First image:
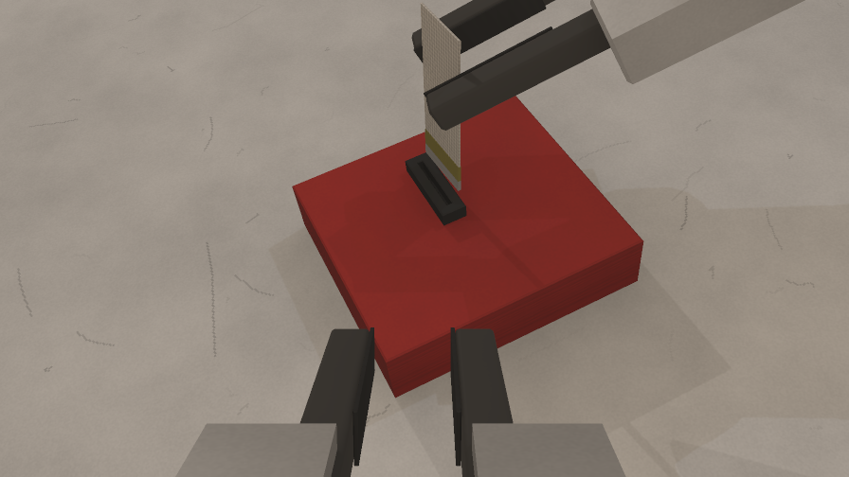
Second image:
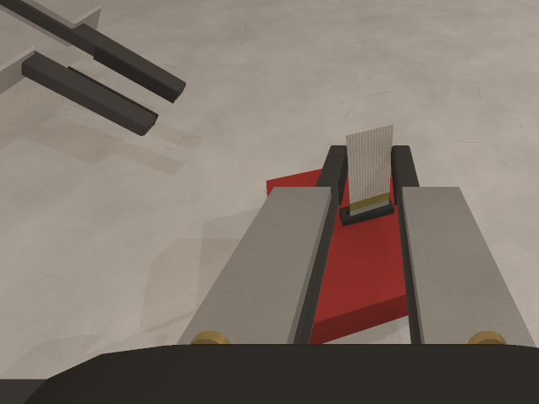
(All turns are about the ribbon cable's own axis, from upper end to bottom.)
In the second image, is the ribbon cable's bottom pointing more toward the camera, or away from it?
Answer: Away
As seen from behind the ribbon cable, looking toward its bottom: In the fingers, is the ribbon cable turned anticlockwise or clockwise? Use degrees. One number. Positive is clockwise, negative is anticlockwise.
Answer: -20.6
